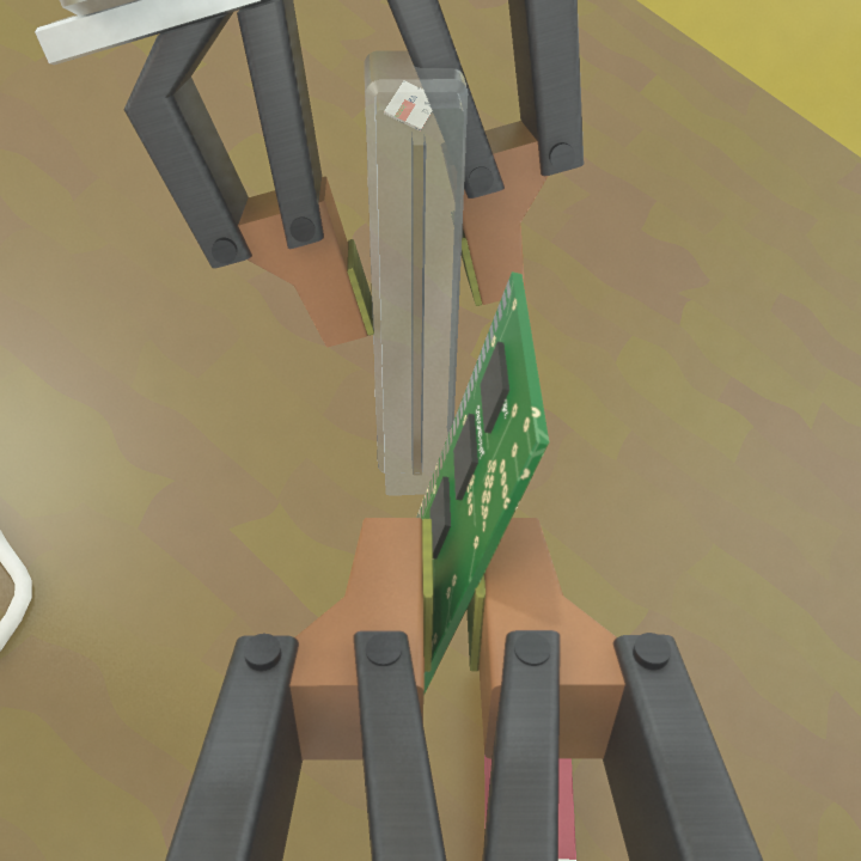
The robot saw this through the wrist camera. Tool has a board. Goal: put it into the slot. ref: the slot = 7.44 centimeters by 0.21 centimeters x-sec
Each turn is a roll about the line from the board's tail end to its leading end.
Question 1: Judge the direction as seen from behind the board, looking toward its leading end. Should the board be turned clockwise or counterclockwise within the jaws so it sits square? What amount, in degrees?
Counterclockwise, 15°
